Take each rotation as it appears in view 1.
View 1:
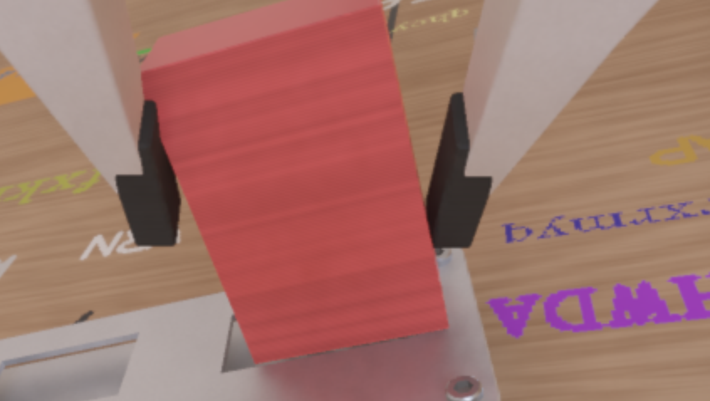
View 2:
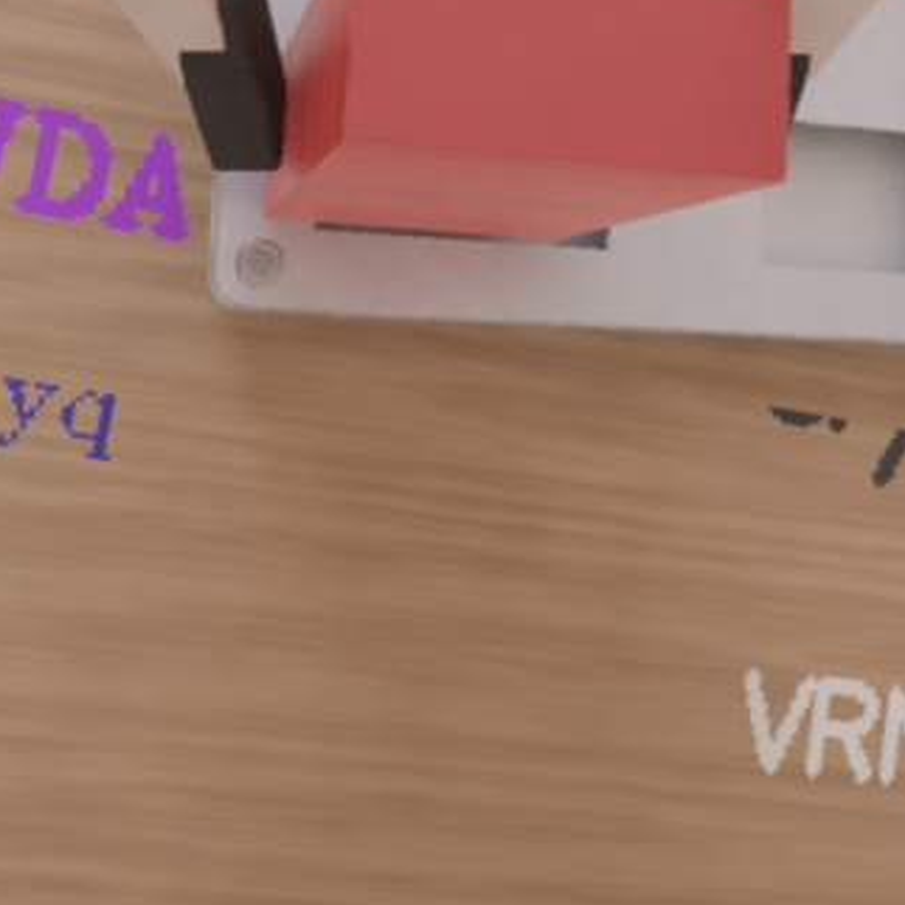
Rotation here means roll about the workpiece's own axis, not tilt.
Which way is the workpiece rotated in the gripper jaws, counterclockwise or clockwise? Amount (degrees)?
clockwise, 3 deg
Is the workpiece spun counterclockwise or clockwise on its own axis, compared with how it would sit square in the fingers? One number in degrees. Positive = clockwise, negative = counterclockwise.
3
